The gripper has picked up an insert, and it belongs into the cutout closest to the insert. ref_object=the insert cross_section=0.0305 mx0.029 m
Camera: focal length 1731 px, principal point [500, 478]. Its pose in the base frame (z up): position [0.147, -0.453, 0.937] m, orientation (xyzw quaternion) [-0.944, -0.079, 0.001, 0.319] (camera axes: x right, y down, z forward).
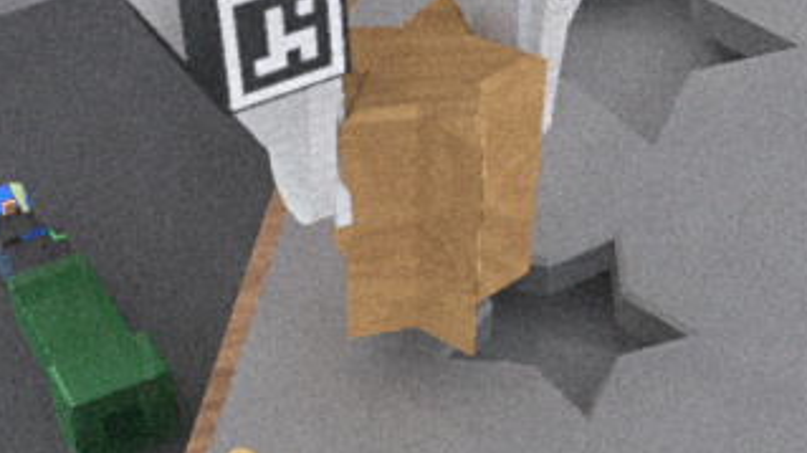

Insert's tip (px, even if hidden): [425, 286]
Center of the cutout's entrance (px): [562, 313]
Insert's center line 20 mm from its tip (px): [426, 197]
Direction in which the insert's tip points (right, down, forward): [-0.05, 0.55, 0.83]
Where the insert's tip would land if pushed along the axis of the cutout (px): [424, 310]
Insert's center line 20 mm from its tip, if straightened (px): [427, 190]

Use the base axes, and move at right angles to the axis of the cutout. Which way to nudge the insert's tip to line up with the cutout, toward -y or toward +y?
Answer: +y

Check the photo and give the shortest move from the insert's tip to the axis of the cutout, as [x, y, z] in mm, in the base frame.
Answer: [21.1, 3.5, 0.0]

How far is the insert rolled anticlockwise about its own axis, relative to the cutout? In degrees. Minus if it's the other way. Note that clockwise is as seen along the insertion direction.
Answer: 18

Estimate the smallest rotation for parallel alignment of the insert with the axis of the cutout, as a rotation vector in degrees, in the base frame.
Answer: [-4, 0, 0]

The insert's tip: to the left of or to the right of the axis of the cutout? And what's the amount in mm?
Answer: 21.4 mm left

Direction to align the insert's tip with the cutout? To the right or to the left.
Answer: Right

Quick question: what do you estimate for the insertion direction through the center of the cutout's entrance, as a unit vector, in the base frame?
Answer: [0.00, 0.00, -1.00]

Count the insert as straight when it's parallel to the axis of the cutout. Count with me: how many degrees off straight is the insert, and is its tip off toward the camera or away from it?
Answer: 4 degrees, away from the camera.

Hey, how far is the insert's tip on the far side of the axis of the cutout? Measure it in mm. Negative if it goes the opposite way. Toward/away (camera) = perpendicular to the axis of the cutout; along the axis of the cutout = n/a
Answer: -1.3

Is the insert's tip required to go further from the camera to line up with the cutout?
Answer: Yes
